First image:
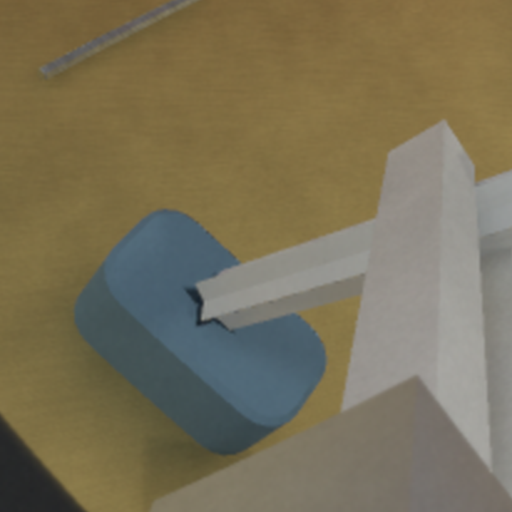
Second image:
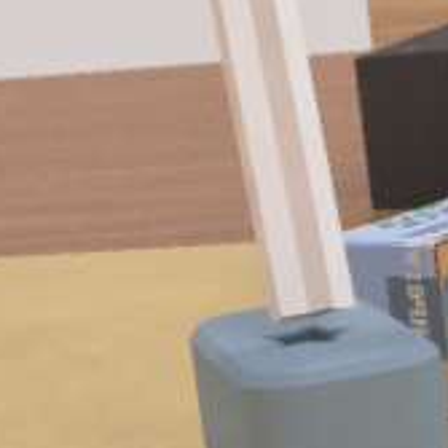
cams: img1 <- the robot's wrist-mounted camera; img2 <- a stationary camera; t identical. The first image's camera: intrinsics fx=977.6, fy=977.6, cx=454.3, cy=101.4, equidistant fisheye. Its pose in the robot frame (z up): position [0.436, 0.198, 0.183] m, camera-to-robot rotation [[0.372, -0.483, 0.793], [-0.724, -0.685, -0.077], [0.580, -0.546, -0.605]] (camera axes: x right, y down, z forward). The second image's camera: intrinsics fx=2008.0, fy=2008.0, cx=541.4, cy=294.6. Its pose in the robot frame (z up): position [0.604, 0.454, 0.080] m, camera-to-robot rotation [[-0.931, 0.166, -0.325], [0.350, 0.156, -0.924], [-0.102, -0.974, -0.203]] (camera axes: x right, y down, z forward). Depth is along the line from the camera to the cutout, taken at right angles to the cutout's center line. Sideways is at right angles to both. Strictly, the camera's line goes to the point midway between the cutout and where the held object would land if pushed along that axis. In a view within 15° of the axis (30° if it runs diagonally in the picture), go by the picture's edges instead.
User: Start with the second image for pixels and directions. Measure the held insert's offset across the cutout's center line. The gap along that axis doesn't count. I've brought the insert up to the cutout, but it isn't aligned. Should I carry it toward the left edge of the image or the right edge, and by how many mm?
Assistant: The left edge, 1.0 mm
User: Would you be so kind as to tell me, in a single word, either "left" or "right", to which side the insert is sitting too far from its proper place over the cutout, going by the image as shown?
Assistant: right
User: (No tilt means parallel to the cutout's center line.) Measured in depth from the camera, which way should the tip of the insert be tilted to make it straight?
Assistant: Away from the camera
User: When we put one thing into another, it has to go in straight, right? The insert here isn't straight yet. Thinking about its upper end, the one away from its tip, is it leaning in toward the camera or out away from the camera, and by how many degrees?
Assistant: Out away from the camera, 16 degrees.
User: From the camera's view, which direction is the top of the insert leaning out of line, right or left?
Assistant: Left
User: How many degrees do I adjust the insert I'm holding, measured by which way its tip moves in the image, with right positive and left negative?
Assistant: -4°
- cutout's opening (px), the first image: x=215, y=304
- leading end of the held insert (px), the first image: x=218, y=300
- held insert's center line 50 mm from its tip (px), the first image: x=408, y=241
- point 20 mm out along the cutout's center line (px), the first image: x=259, y=260
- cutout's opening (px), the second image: x=307, y=335
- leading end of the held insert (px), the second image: x=312, y=314
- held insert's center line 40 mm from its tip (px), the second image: x=257, y=29
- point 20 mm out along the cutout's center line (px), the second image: x=289, y=190
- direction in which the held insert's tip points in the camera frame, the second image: [0.20, 0.98, -0.07]
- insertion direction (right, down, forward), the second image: [0.10, 0.97, 0.20]
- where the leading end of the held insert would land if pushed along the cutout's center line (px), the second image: x=315, y=334
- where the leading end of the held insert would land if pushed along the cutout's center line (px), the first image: x=212, y=306
